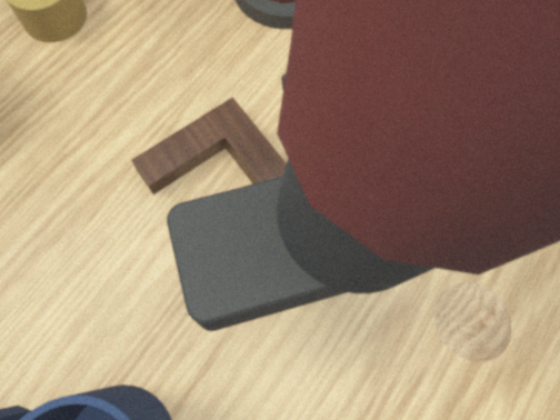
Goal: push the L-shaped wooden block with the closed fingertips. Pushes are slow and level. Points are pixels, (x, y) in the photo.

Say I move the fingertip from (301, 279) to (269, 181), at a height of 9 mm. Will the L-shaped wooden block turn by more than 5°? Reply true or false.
true
